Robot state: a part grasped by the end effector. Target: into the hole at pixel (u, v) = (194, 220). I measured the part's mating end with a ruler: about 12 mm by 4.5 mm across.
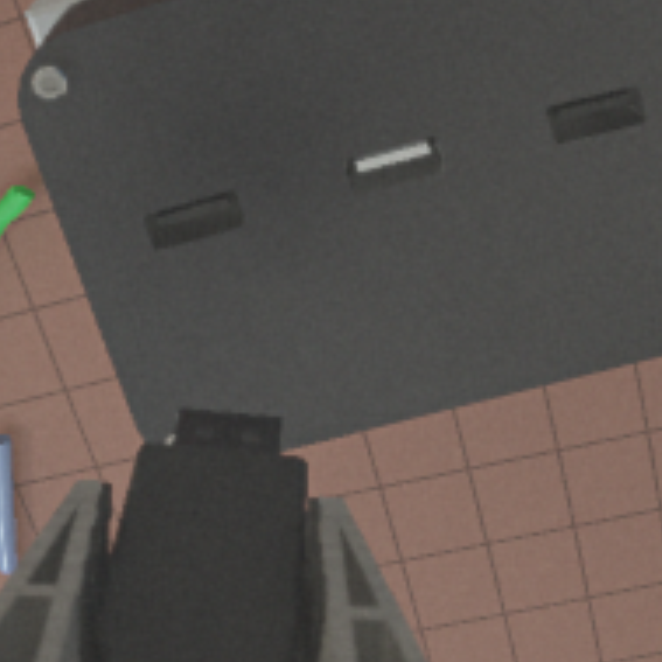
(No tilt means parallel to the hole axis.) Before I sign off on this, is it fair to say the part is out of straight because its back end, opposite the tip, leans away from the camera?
Yes
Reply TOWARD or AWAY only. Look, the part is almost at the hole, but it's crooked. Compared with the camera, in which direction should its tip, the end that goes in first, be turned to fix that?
AWAY
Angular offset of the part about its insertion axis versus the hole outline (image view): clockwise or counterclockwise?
clockwise
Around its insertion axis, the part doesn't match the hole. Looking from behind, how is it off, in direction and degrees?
Clockwise by 21°
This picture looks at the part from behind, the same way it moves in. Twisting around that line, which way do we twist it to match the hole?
Counterclockwise.
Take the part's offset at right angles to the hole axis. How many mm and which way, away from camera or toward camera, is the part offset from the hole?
14 mm away from the camera.
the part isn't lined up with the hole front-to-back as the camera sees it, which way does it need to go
forward, toward the camera
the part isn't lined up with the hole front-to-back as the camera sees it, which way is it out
back, away from the camera
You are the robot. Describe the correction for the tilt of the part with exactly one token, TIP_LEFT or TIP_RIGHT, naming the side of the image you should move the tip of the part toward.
TIP_LEFT
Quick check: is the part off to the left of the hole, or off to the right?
It's off to the right.
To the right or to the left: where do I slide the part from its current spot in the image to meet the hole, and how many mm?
To the left, 7 mm
